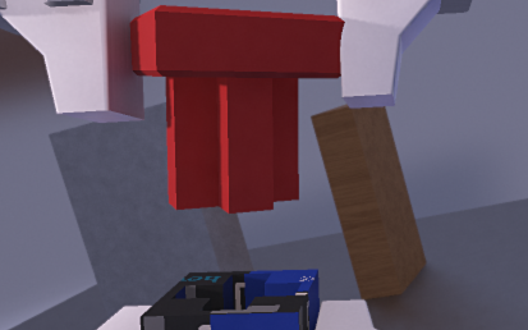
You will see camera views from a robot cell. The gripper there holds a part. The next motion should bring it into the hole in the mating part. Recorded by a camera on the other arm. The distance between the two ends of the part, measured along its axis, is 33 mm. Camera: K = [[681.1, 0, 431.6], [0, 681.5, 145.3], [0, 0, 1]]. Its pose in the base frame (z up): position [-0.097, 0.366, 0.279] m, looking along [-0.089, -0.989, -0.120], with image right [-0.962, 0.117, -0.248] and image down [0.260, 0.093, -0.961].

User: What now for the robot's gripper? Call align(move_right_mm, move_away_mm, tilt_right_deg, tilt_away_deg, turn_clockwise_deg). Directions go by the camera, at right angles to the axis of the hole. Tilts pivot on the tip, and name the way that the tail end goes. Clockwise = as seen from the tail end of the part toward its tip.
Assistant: align(0.0, 0.0, -1, 1, 28)
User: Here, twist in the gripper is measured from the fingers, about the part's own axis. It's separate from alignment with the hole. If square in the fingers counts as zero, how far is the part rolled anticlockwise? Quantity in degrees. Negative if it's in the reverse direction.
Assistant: 28.2
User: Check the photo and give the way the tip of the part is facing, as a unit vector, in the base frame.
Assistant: [0.26, -0.01, -0.96]
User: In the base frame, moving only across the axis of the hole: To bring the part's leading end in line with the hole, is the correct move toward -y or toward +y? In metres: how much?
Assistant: 0.0000 m
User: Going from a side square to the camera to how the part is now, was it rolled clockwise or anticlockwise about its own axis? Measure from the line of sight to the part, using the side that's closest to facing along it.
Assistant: anticlockwise
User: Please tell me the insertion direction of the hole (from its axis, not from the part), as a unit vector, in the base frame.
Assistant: [0.24, 0.00, -0.97]
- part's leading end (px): (235, 201)
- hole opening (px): (238, 290)
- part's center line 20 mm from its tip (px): (233, 90)
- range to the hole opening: 13.3 cm
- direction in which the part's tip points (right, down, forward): [-0.01, 0.99, 0.10]
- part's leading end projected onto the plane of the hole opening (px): (238, 290)
